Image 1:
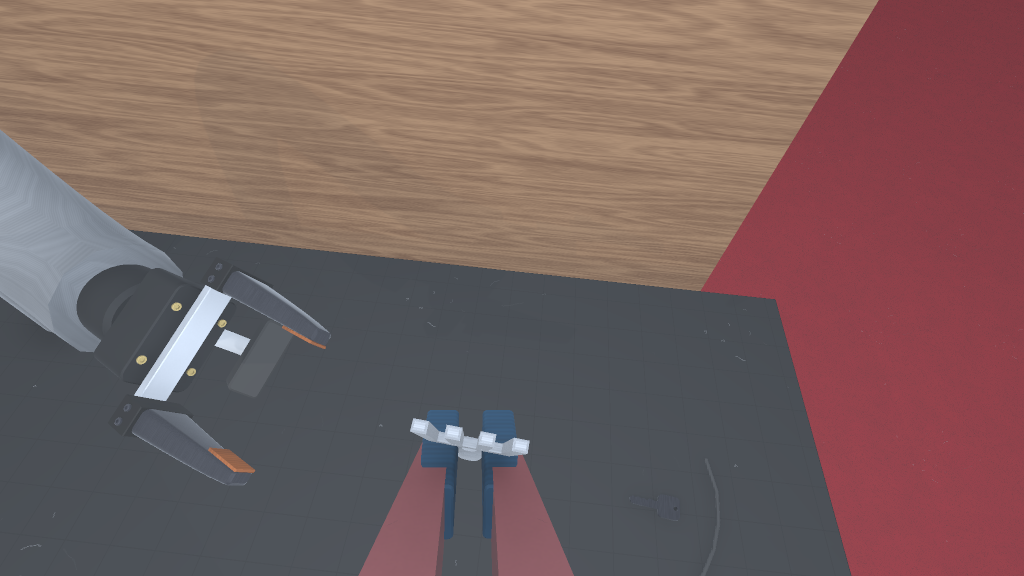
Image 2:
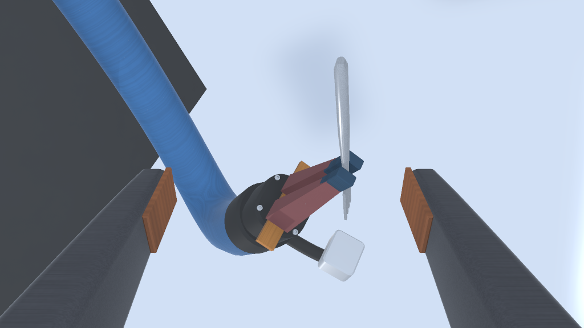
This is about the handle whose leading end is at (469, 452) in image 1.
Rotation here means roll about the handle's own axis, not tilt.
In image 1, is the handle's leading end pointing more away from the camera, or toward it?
Away

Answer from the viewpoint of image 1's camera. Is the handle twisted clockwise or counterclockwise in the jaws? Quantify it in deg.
Clockwise, 10 degrees

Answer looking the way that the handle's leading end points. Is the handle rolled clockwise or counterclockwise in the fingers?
Clockwise

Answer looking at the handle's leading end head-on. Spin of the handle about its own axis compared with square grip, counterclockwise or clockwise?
Counterclockwise
